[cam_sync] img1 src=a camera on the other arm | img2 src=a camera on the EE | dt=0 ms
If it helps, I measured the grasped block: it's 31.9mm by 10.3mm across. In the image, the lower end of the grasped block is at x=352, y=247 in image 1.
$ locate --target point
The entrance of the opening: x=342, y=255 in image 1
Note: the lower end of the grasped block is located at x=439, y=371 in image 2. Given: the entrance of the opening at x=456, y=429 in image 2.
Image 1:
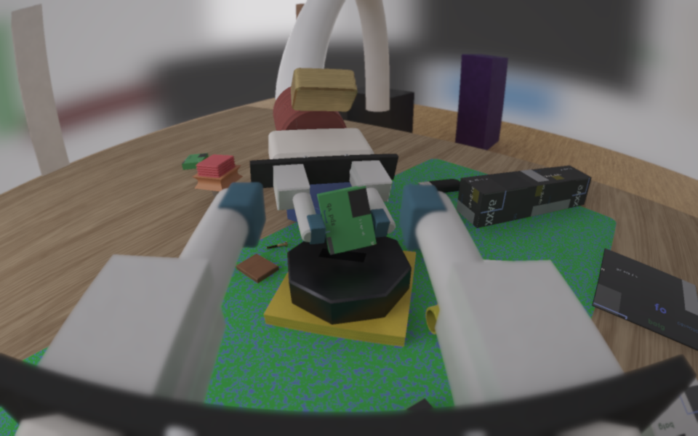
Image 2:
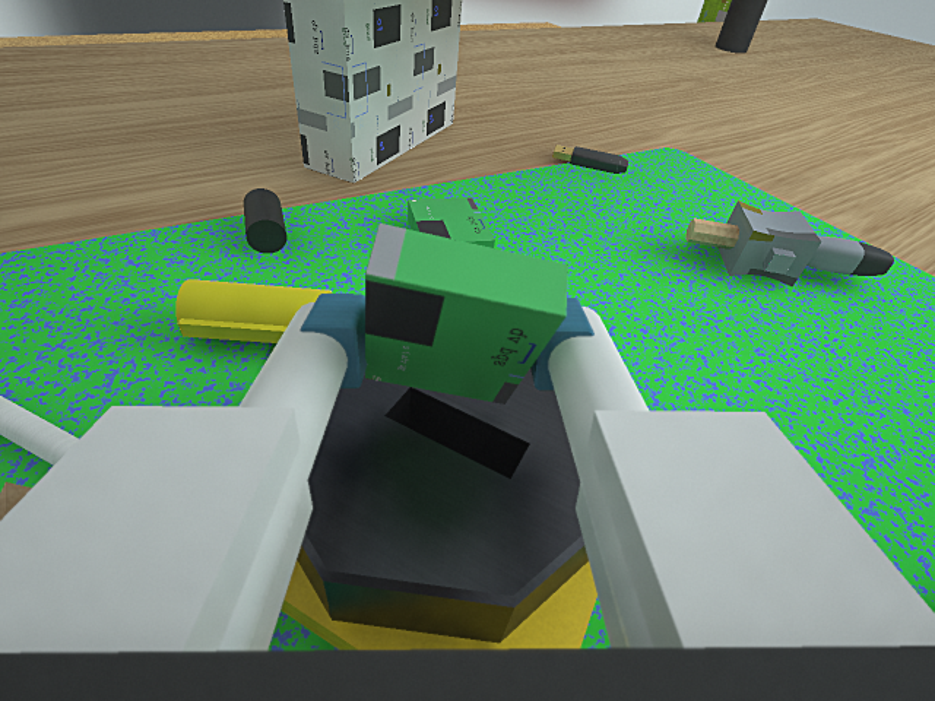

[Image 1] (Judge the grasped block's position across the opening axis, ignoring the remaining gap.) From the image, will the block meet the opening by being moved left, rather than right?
Yes
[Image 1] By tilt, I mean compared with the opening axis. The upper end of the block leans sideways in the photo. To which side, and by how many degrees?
Left, 9.9°
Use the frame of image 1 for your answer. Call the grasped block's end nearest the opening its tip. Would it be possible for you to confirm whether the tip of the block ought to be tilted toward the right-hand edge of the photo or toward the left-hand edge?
It ought to be tilted toward the left-hand edge.
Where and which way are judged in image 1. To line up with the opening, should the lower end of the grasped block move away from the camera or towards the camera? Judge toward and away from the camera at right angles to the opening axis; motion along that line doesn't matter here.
away
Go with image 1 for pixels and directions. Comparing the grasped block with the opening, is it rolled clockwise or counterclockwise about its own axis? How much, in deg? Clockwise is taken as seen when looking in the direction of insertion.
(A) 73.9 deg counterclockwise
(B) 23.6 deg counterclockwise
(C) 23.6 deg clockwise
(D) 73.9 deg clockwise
B
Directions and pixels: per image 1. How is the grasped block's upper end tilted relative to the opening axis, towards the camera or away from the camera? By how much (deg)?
away, 18.7 deg
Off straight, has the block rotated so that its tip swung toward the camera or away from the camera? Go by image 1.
Toward the camera
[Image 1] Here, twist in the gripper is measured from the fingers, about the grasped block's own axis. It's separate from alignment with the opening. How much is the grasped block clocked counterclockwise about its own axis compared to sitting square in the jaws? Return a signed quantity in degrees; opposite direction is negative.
-7.3
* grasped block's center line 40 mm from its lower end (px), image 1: x=341, y=190
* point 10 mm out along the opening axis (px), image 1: x=342, y=243
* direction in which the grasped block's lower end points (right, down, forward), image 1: [0.19, 0.96, 0.19]
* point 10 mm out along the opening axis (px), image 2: x=460, y=401
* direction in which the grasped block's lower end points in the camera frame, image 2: [-0.18, 0.44, 0.88]
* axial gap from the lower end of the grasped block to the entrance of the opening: 10.7 mm
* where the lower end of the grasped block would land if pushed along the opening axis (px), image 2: x=437, y=402
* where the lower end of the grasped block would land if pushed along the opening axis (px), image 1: x=352, y=260
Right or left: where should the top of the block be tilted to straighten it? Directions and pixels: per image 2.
left
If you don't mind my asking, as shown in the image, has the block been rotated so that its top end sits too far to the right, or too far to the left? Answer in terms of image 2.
Its top end sits 6.0° too far to the right.
